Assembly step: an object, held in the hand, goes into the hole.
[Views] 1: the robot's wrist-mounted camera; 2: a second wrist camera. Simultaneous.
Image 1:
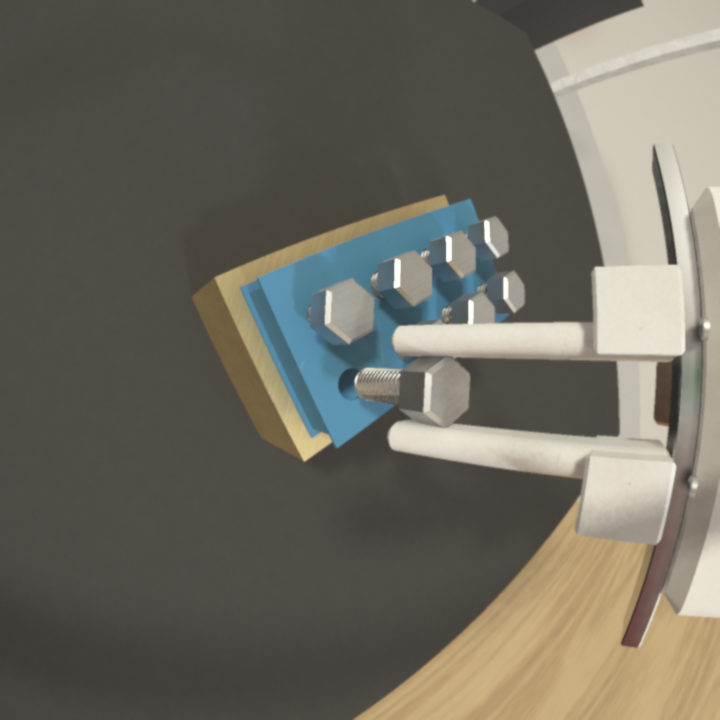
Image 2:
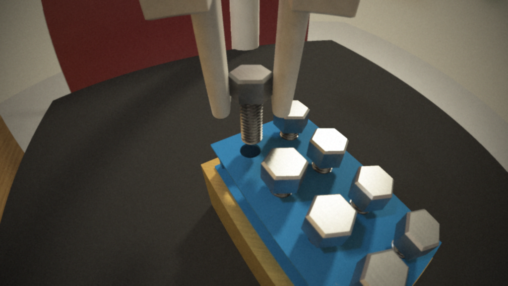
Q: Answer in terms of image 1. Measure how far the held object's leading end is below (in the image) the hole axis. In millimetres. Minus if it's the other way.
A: -0.9
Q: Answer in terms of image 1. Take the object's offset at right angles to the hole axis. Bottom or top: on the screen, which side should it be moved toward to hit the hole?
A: bottom
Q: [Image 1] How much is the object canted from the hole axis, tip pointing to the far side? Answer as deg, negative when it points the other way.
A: 0
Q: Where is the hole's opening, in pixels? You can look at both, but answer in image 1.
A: x=351, y=384
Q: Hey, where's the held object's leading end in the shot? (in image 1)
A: x=367, y=383
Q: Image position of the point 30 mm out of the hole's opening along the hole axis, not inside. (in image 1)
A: x=404, y=390
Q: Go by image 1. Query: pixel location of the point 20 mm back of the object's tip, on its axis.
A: x=403, y=387
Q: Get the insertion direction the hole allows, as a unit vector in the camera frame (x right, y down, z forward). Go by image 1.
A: [-0.56, -0.01, 0.83]
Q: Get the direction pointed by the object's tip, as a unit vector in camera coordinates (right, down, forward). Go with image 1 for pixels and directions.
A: [-0.56, -0.01, 0.83]
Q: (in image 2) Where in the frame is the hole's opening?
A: x=250, y=150
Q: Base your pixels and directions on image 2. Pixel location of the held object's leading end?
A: x=251, y=138
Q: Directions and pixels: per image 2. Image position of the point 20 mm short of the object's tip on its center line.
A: x=251, y=108
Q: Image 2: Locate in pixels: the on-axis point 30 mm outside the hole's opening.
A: x=249, y=107
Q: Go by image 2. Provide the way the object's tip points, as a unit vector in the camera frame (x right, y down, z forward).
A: [0.00, 0.73, 0.69]
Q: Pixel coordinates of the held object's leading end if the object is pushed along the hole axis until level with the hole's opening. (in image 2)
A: x=251, y=150
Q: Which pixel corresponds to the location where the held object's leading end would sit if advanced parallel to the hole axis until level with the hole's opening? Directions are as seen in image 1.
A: x=352, y=382
